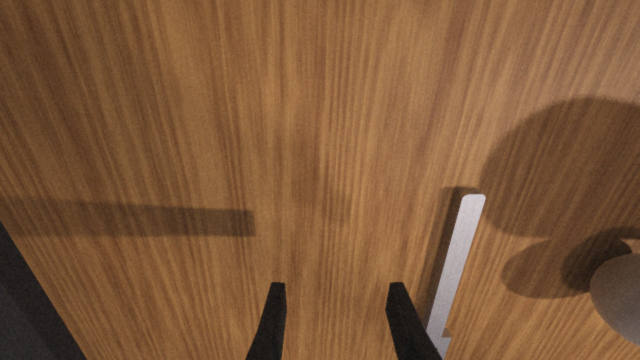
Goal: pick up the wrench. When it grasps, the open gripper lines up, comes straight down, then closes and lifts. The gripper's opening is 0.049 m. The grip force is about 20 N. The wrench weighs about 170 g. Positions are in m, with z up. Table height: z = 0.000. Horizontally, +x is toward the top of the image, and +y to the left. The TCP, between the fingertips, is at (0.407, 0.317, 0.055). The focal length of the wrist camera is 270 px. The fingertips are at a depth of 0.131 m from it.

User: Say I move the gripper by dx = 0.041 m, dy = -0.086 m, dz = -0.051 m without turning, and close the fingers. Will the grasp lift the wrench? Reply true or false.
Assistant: false

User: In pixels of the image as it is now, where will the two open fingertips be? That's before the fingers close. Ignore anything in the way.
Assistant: (437, 173) and (520, 173)

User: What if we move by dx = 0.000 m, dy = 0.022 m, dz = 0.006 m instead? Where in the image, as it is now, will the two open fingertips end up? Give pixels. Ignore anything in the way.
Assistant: (238, 306) and (343, 306)

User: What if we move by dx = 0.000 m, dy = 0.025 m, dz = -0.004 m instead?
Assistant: (236, 289) and (334, 289)
